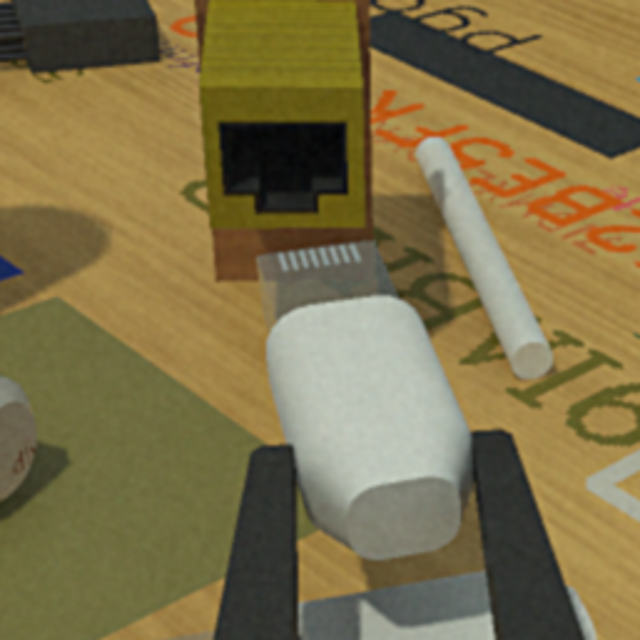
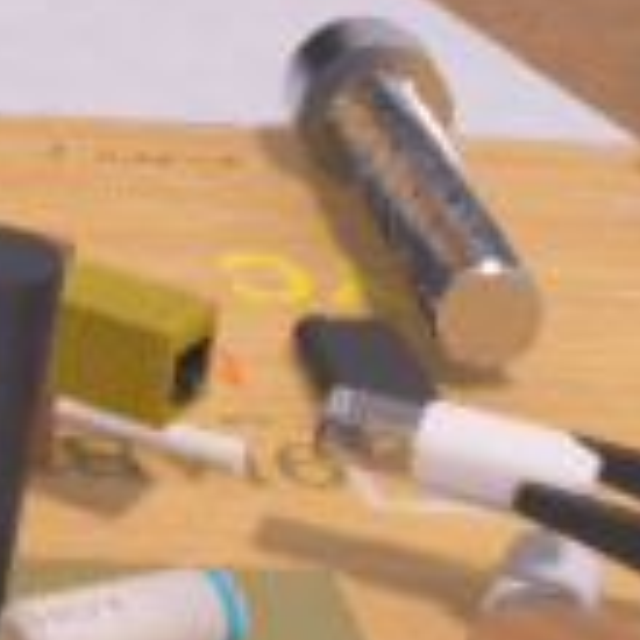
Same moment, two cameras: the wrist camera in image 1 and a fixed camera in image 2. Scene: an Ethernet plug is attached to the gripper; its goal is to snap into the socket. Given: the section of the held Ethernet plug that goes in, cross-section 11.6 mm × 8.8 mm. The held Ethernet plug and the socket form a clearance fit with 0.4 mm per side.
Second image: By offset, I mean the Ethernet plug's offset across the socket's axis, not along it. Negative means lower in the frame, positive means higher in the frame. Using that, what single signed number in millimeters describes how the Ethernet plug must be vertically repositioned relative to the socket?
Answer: +1.1 mm

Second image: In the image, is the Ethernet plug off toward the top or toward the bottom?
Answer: Bottom

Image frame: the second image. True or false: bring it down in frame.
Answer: False

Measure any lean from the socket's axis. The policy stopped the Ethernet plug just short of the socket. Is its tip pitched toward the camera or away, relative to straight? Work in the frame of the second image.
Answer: Its tip is pitched toward the camera.

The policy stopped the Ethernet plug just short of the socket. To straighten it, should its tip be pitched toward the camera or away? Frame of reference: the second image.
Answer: Its tip should be pitched away from the camera.

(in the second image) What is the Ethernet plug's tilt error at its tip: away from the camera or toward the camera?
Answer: The tip is off by 8.2° toward the camera.

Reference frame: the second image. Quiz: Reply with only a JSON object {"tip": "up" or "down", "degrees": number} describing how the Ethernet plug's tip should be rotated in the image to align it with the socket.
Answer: {"tip": "up", "degrees": 3.7}

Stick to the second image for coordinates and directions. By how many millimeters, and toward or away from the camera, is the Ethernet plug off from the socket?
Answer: 4.2 mm away from the camera.
